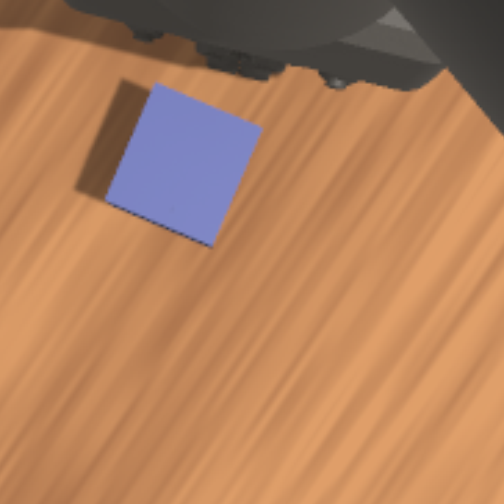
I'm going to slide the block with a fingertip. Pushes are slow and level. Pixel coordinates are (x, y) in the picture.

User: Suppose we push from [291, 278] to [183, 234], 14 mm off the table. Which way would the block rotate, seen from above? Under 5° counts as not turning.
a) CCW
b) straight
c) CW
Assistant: c
